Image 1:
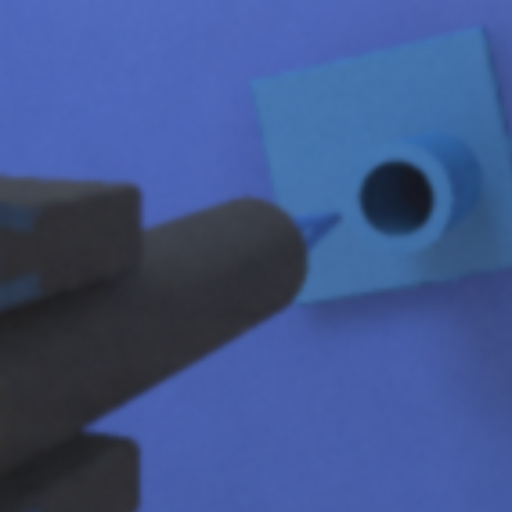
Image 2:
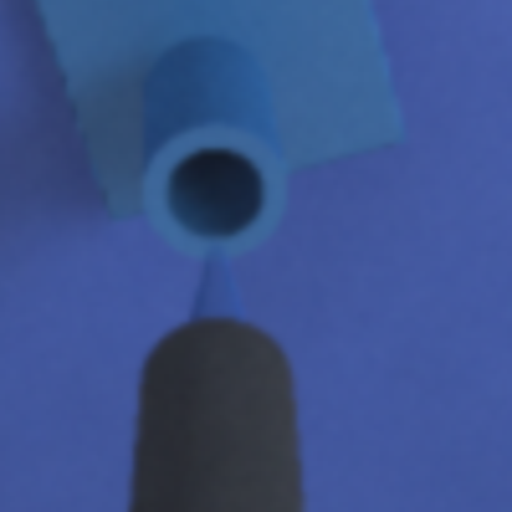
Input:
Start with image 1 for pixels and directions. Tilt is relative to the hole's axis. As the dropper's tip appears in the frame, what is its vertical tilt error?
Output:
Tip tilted up
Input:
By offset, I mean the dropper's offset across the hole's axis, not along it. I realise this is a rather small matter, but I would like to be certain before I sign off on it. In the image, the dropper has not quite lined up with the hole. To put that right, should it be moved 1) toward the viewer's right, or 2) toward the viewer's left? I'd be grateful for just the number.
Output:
1
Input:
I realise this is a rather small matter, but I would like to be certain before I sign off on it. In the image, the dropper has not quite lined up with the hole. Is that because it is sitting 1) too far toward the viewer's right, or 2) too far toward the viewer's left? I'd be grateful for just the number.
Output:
2
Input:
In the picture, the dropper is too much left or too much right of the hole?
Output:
Too much left
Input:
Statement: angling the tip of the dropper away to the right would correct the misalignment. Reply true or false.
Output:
false
